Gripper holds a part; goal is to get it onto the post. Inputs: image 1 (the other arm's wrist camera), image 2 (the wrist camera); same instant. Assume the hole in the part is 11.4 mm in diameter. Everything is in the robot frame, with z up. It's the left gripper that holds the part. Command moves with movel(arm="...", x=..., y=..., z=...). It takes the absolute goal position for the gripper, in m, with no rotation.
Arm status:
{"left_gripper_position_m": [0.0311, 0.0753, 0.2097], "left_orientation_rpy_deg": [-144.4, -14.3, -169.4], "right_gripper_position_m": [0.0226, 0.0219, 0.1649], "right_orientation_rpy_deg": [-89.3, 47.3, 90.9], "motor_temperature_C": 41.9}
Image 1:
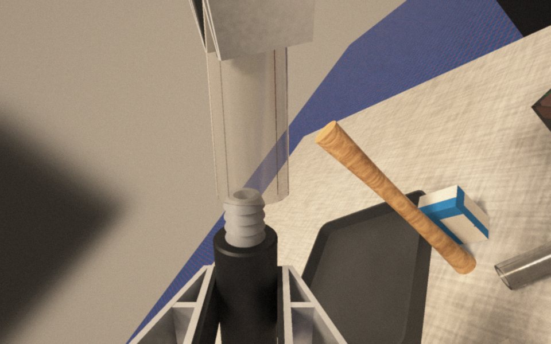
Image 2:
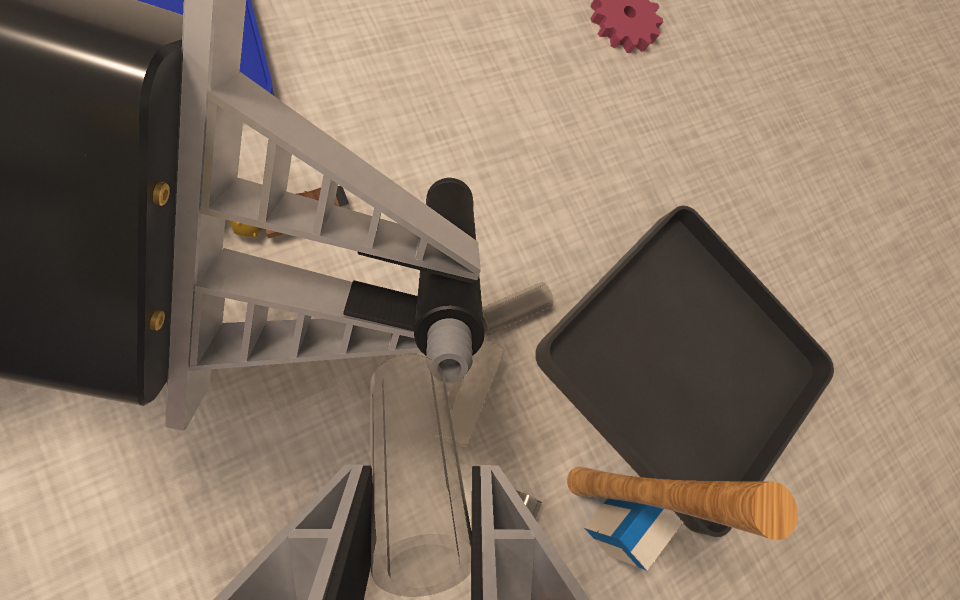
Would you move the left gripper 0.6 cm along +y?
movel(arm="left", x=0.0311, y=0.0813, z=0.2097)
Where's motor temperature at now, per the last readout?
41.9 C
